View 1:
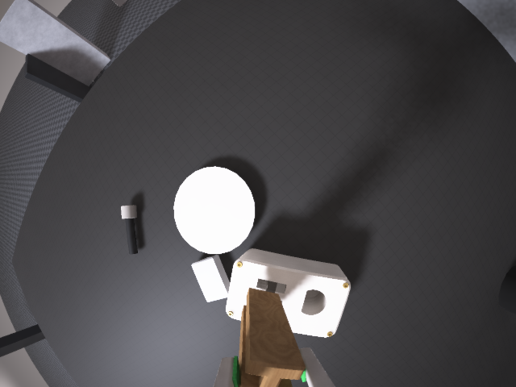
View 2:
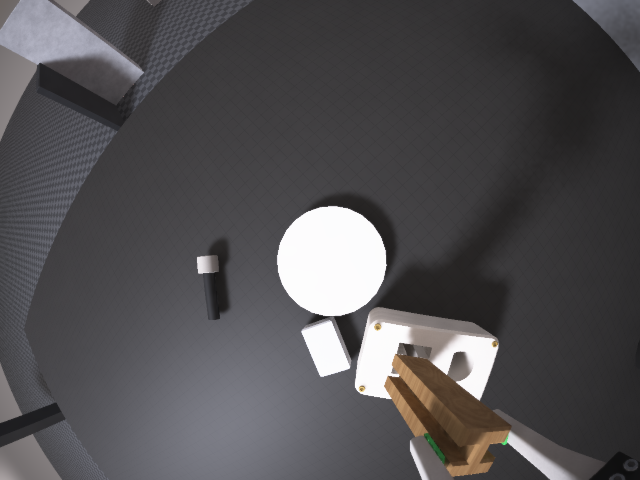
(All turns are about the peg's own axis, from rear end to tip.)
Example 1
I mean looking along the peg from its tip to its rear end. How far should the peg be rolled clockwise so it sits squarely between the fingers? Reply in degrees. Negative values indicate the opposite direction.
22

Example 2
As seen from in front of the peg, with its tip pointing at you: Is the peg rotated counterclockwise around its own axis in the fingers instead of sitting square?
Yes

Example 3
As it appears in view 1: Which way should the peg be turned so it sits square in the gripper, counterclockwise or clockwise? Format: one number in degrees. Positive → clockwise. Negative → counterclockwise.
-22

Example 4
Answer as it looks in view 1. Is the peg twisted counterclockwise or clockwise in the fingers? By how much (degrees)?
22 deg clockwise

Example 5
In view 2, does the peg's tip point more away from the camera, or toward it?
Away
